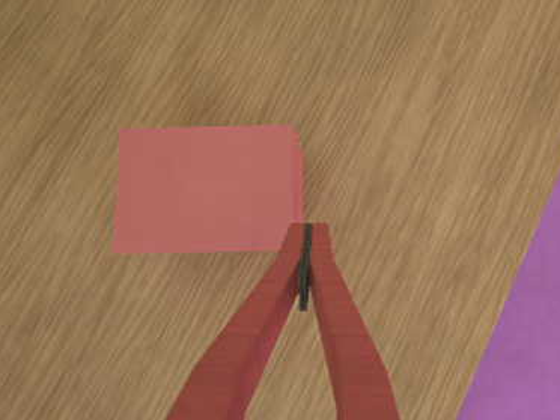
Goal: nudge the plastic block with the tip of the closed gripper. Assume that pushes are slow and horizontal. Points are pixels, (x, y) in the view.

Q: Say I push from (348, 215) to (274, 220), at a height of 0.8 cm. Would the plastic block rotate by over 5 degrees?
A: Yes
